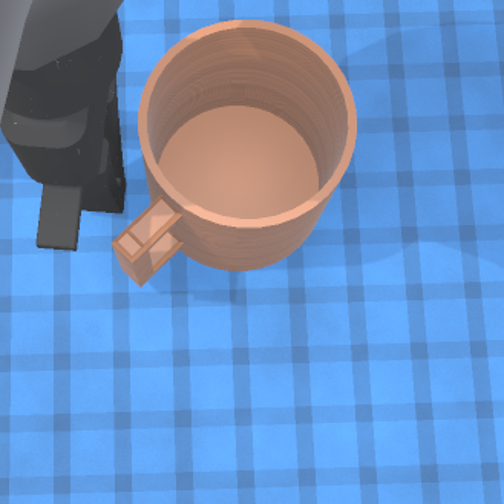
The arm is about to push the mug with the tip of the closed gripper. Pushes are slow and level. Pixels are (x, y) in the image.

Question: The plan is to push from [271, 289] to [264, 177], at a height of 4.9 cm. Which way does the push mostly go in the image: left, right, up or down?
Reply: up

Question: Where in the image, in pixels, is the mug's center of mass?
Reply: [231, 170]

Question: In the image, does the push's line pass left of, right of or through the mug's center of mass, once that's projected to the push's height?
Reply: Right of it

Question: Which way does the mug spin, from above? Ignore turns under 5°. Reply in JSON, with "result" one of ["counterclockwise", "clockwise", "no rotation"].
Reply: {"result": "counterclockwise"}
